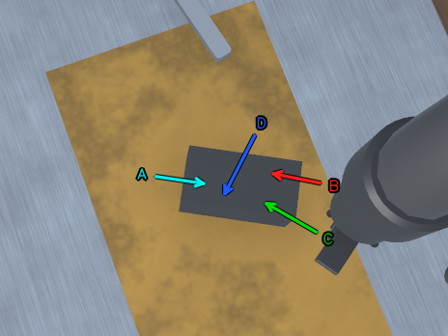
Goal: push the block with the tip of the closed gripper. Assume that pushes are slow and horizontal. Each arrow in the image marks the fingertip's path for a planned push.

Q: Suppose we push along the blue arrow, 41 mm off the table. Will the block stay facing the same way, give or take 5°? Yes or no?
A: No
